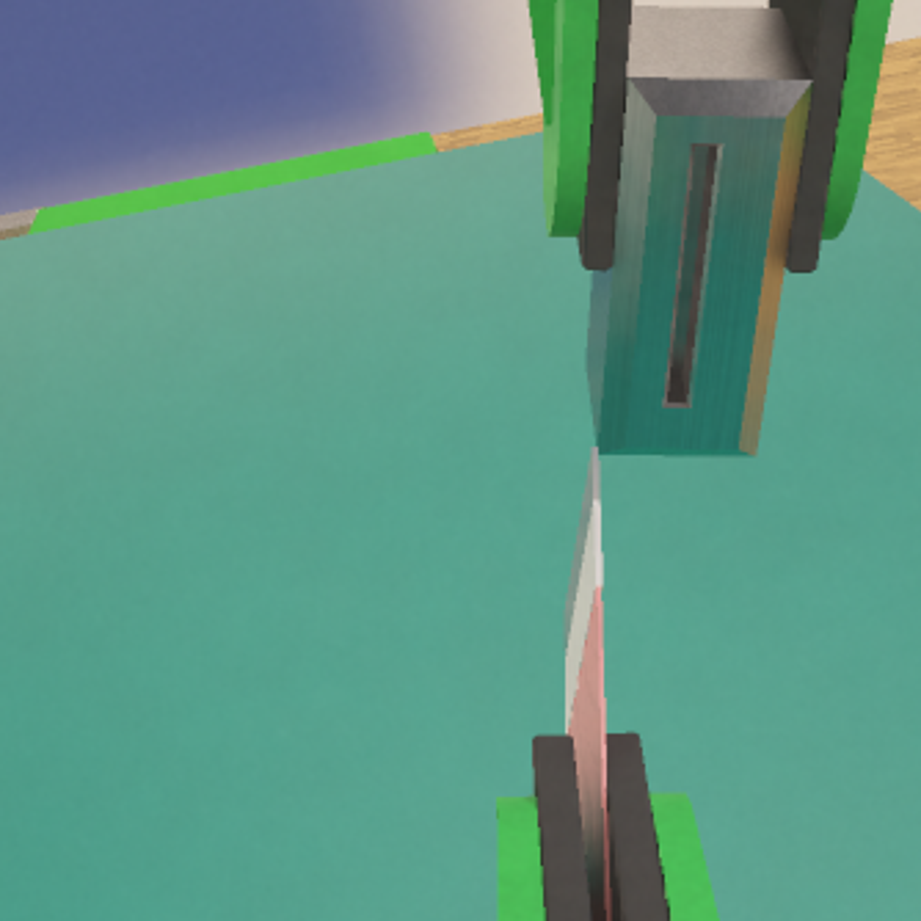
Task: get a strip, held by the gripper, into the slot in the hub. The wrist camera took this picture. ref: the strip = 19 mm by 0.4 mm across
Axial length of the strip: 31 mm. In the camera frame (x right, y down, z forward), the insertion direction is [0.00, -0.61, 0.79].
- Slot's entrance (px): (691, 282)
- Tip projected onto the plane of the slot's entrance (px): (563, 381)
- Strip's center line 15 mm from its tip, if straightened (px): (596, 688)
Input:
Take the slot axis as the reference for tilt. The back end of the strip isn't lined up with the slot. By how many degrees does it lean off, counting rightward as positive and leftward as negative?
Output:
-5°
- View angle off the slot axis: 29 deg
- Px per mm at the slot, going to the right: 14.3
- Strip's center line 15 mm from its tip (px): (584, 741)
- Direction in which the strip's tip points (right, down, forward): [0.03, -0.84, 0.54]
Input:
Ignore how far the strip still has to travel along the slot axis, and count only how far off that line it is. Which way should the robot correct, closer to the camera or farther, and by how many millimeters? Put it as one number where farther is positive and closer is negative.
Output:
-6 mm
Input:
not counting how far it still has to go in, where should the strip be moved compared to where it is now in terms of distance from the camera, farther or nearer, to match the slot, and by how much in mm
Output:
nearer, 6 mm
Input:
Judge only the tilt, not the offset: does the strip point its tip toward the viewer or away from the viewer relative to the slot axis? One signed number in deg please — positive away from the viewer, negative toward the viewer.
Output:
-19
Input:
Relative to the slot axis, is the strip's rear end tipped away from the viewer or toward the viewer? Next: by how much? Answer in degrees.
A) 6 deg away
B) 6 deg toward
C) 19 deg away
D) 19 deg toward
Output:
C
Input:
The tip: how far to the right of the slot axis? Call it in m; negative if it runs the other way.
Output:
-0.010
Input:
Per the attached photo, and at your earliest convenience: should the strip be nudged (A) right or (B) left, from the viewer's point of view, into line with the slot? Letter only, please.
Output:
A
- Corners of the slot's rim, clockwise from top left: (695, 147), (718, 147), (688, 404), (667, 404)
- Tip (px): (580, 535)
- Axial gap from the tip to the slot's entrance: 0.019 m
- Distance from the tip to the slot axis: 0.012 m
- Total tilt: 20 deg
